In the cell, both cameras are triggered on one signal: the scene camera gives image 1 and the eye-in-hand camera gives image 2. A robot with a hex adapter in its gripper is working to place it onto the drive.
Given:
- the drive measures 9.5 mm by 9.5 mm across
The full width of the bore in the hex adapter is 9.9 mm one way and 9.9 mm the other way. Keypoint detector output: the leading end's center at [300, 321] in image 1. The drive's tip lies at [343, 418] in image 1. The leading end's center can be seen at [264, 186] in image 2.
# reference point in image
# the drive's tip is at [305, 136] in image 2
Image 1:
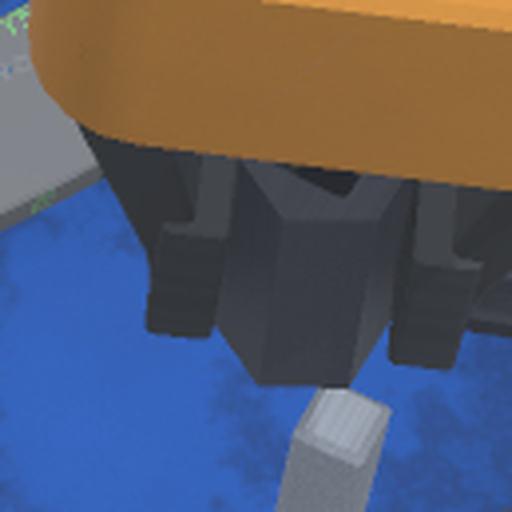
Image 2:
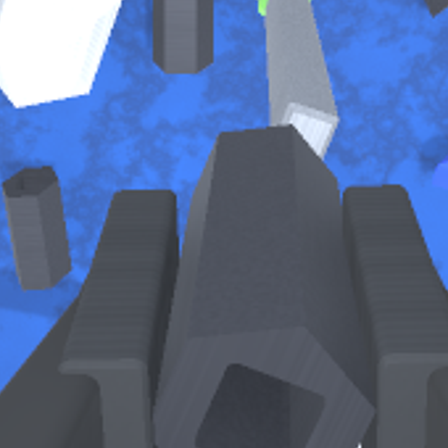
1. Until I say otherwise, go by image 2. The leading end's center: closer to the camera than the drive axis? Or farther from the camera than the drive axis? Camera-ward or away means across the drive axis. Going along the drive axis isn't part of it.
Closer
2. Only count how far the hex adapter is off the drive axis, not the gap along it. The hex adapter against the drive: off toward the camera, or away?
toward the camera
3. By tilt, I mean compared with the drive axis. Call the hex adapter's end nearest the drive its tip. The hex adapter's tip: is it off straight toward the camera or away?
Away, by 3°.
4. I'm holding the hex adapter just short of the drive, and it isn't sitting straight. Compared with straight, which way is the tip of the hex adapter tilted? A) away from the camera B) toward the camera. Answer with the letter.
A
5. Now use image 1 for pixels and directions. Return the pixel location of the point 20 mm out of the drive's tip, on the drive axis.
[361, 344]
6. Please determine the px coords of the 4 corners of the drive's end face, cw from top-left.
[328, 379], [385, 407], [358, 457], [300, 429]
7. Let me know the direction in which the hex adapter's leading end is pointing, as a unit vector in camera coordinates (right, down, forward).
[0.01, 0.49, 0.87]
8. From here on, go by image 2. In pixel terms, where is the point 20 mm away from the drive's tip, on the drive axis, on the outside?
[316, 208]
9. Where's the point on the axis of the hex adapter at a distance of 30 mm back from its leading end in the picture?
[261, 345]
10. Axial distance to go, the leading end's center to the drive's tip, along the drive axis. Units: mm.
18.5 mm
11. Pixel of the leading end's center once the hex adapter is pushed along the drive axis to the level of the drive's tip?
[262, 122]
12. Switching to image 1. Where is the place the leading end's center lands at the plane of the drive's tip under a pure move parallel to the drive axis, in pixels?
[285, 390]
